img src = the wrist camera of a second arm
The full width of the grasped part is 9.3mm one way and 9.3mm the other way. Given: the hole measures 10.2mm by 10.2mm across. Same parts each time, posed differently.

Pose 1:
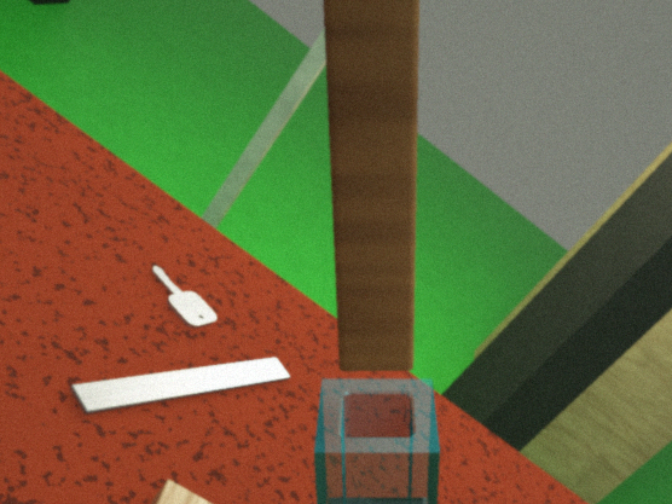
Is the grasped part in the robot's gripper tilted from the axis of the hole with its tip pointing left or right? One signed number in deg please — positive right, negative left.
0.6
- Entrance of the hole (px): (377, 413)
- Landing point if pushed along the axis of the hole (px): (376, 434)
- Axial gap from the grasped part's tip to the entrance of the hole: 13.9 mm

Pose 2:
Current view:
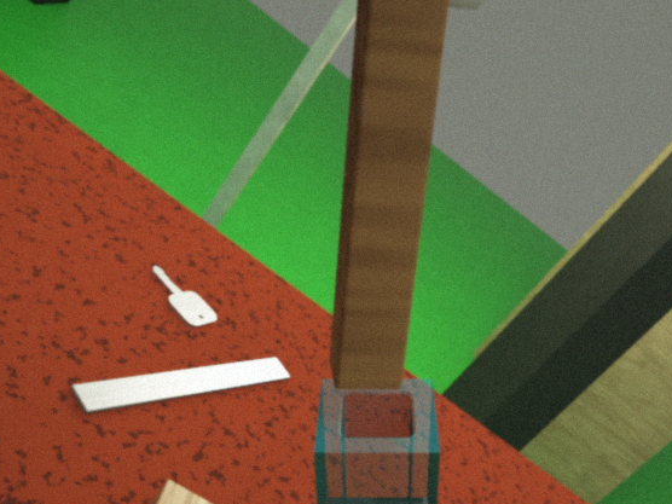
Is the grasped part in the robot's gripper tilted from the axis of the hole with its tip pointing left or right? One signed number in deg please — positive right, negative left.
-5.5
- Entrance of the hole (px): (377, 413)
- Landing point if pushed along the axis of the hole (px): (364, 408)
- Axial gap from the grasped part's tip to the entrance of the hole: 6.3 mm

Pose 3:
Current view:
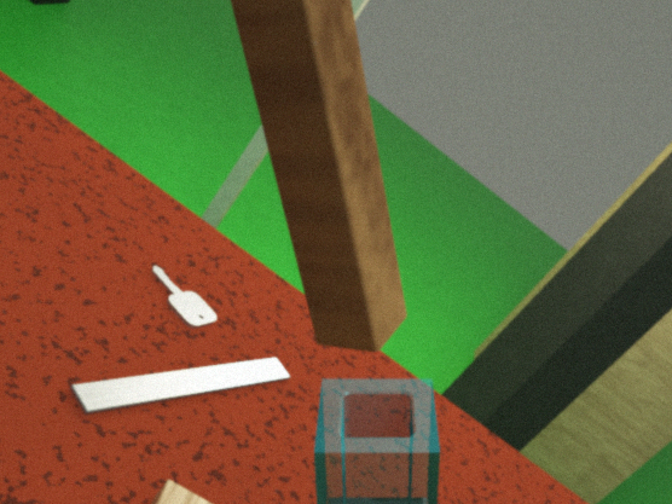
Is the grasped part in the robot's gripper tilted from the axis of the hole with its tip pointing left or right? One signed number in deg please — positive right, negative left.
9.8
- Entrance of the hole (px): (377, 413)
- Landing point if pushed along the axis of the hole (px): (363, 422)
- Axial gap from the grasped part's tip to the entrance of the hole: 15.7 mm
